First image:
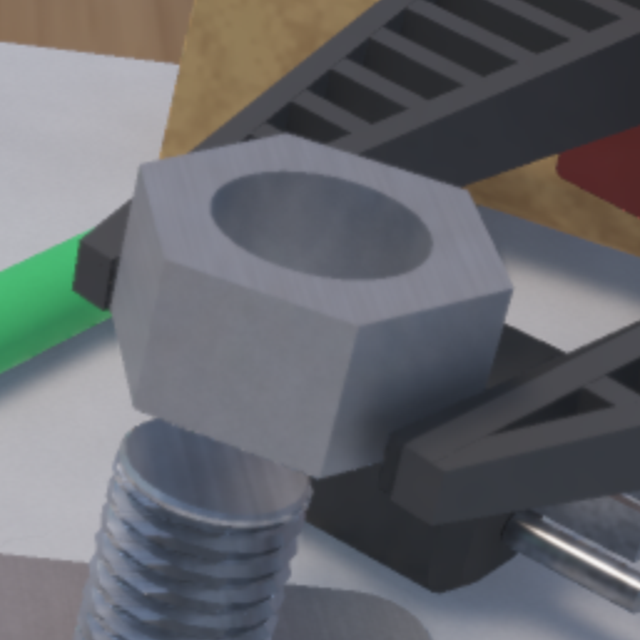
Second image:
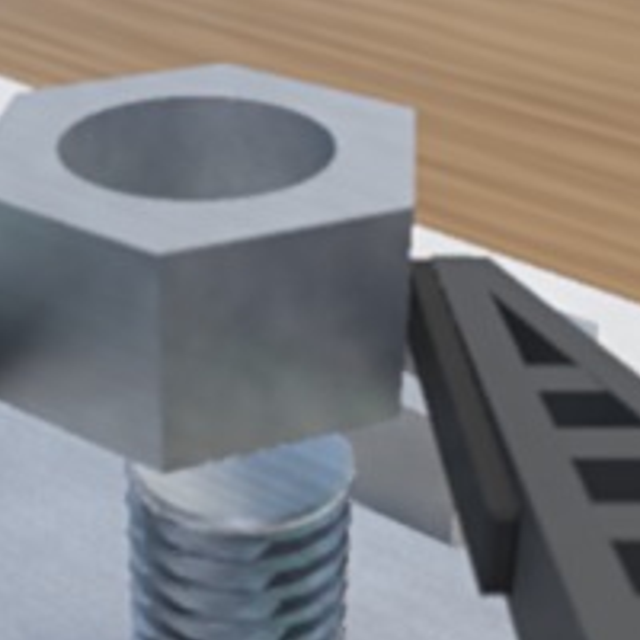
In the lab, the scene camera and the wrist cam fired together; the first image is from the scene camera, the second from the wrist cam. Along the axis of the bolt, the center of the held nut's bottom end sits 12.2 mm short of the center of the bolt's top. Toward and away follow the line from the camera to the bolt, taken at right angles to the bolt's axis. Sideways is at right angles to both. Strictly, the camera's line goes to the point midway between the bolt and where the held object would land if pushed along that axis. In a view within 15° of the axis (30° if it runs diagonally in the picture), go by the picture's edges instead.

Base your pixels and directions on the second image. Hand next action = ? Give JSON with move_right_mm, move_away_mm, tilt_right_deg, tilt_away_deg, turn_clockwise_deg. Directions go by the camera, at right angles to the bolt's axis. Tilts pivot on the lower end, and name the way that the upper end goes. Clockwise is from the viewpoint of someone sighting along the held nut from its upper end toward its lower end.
{"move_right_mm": 3.6, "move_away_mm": 2.3, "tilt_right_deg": 0, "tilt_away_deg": -2, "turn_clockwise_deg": 0}
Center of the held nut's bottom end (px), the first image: [284, 373]
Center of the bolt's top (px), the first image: [215, 463]
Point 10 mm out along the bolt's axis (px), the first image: [236, 379]
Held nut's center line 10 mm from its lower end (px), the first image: [305, 286]
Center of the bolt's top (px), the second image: [240, 451]
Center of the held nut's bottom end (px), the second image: [197, 343]
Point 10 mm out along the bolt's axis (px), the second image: [242, 351]
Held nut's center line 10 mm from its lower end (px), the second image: [197, 229]
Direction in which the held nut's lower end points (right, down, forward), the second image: [0.00, 0.89, 0.45]
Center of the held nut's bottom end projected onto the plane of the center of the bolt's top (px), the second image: [197, 468]
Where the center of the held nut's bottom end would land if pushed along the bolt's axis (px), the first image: [257, 475]

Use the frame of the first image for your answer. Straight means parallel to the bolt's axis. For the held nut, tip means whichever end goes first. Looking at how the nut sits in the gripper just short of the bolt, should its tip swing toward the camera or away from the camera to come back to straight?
Its tip should swing 2° toward the camera.

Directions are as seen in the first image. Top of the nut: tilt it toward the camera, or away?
Away

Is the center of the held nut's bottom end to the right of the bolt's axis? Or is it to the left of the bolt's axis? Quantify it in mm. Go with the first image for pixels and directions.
4 mm right

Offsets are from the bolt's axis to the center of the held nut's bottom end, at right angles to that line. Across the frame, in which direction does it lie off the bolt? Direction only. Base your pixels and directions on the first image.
right
